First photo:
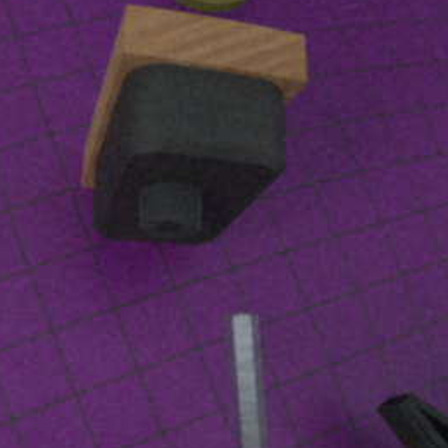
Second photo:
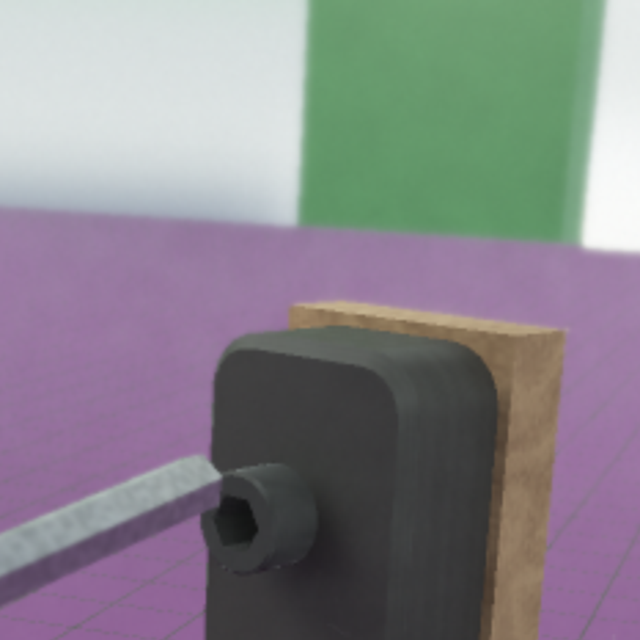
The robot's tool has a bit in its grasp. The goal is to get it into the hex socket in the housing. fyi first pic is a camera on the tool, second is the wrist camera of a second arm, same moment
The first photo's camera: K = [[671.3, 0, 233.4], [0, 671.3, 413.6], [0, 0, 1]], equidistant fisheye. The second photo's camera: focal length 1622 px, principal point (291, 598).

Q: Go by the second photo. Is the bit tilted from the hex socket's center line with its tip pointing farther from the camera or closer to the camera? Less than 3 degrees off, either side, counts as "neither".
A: farther
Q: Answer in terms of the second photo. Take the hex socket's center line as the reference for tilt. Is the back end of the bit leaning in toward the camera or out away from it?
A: toward
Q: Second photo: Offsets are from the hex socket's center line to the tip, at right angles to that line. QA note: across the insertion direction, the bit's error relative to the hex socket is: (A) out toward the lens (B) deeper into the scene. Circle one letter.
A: A
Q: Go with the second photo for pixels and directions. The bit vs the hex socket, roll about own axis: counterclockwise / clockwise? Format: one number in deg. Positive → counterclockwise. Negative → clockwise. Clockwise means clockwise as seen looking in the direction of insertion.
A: +18
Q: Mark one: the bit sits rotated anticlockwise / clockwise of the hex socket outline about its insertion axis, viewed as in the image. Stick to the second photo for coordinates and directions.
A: anticlockwise
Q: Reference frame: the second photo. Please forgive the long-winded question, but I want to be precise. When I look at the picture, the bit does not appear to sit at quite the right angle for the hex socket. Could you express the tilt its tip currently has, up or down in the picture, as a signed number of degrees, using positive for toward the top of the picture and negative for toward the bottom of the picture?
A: +9°
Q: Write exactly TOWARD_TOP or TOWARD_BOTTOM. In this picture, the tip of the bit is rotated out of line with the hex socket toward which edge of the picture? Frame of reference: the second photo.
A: TOWARD_TOP
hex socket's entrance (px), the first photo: (169, 228)
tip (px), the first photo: (241, 313)
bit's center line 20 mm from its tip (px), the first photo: (250, 438)
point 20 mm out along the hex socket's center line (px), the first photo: (168, 343)
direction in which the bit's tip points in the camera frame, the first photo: [-0.07, -0.99, -0.10]
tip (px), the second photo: (201, 481)
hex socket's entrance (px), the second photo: (235, 523)
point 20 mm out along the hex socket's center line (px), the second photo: (88, 555)
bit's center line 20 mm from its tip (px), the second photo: (49, 548)
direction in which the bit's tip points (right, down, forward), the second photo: [0.56, -0.32, 0.77]
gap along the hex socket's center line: 15.9 mm
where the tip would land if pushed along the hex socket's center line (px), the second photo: (316, 460)
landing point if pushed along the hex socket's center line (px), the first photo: (240, 219)
